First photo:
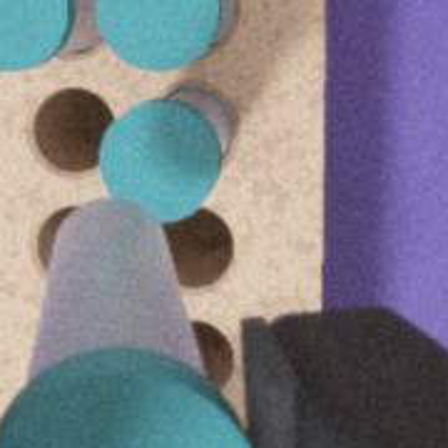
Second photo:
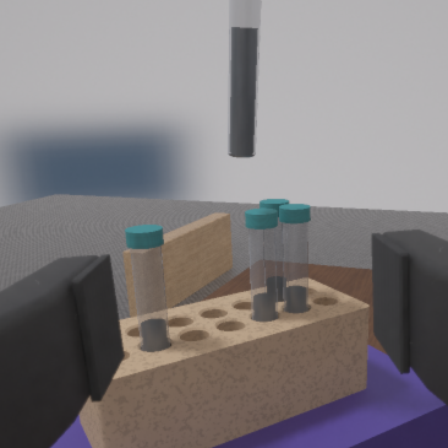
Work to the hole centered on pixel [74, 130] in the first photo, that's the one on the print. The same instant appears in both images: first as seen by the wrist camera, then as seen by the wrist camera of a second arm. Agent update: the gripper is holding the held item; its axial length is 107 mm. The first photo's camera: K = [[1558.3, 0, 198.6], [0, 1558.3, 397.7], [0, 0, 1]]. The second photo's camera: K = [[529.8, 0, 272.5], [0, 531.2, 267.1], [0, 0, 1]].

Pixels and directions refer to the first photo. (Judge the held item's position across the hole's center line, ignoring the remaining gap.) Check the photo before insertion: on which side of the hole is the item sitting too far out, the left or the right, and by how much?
The right, 18.1 mm

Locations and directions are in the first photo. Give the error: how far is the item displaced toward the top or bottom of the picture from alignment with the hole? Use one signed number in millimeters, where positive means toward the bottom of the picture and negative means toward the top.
+8.5 mm

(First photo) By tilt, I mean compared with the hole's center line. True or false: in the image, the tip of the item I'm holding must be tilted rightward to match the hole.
True

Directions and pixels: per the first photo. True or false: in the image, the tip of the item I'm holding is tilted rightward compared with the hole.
False

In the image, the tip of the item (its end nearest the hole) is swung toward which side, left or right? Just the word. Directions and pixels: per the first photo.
left
